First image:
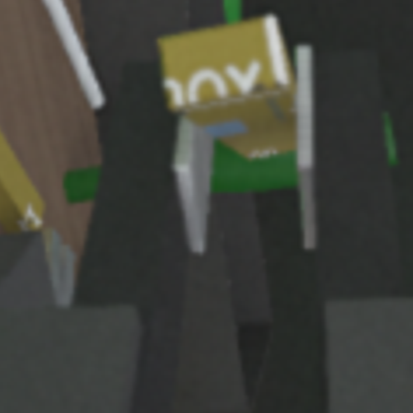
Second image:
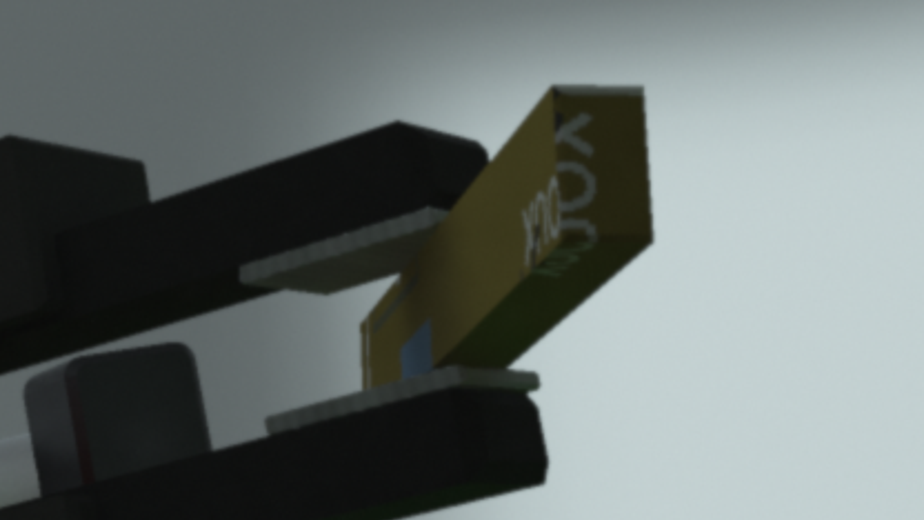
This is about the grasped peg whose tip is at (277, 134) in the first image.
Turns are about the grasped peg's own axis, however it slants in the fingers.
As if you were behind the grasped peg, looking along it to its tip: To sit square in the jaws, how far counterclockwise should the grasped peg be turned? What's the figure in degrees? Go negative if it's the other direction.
-8
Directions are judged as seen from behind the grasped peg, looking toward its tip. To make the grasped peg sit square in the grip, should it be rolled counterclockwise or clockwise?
Clockwise
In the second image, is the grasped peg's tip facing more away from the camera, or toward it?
Toward
